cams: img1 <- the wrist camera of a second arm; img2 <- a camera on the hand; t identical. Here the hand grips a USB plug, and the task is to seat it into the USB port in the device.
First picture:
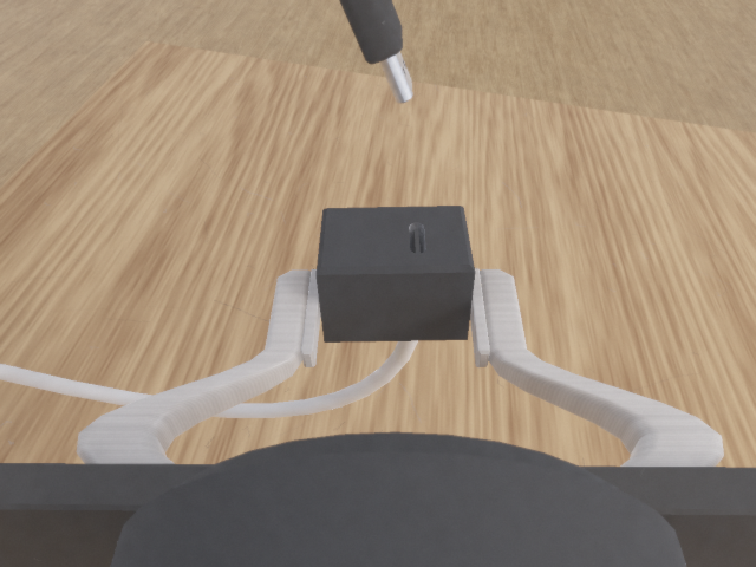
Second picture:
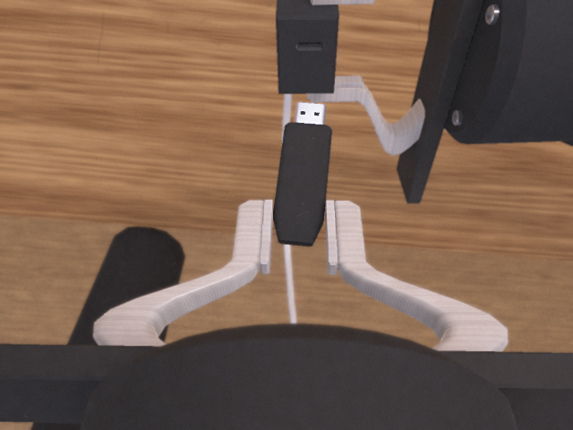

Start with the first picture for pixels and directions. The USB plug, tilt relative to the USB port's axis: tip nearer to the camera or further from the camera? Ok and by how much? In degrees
5 deg nearer
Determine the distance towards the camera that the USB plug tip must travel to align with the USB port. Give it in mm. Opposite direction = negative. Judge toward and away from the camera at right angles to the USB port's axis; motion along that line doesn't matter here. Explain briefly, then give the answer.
The first picture: tip at (404, 92), USB port at (417, 237)
The second picture: tip at (311, 105), USB port at (310, 46)
Let g be the gap along the axis, d the offset away from the first picture's camera, and s the offset to the right in the first picture
s ≈ -2.4 mm
In the first picture it looks 20.8 mm out along the axis: 0.78 g + 0.62 d + 0.01 s = 20.8
In the second picture it looks -0.1 mm across the axis (right is positive): -1.0 d + 0.09 s = -0.1
Solving: g = 26.8 mm, d = -0.1 mm
Final answer: -0.1
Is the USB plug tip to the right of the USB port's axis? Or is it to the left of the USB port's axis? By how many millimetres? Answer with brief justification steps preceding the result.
Tip at (404, 92), USB port at (417, 237)
Gap along the axis ≈ 26.7 mm
Pushed straight in, it lands at (403, 237)
Its miss has a component of 13.6 px to the left
Scale that way ≈ 5.76 px/mm
Offset = 13.6 / 5.76 = 2.4 mm
Final answer: 2.4 mm left
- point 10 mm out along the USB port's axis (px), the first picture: (418, 189)
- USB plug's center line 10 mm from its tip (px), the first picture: (377, 25)
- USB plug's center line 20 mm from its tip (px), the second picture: (303, 173)
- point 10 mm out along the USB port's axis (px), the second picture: (310, 64)
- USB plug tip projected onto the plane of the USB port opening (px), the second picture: (310, 53)
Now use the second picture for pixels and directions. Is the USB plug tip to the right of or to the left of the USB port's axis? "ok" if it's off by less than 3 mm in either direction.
ok
